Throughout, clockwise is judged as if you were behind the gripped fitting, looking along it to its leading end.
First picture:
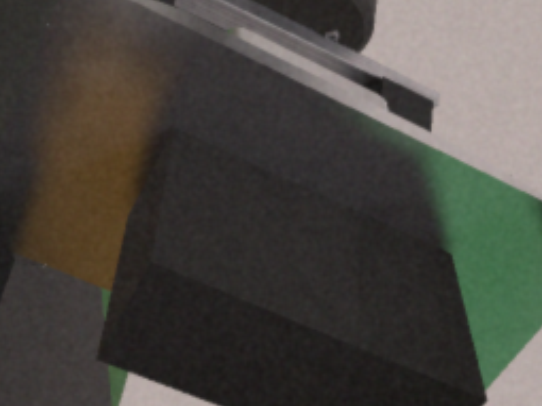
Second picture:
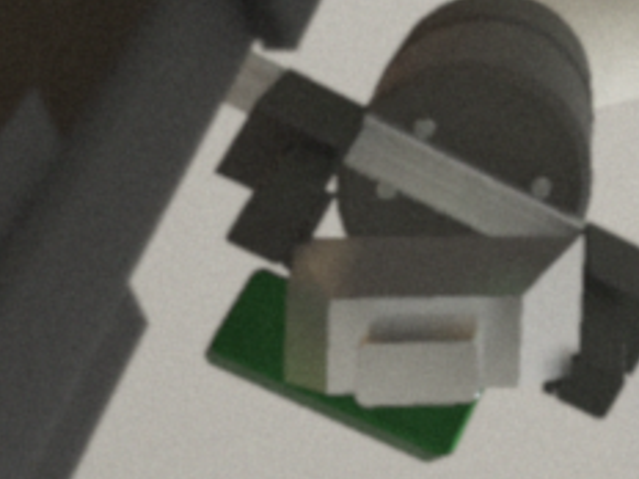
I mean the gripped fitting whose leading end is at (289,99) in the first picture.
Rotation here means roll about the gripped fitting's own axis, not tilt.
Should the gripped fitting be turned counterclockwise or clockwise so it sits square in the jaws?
Counterclockwise

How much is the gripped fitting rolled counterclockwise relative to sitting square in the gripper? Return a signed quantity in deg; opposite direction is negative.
-28
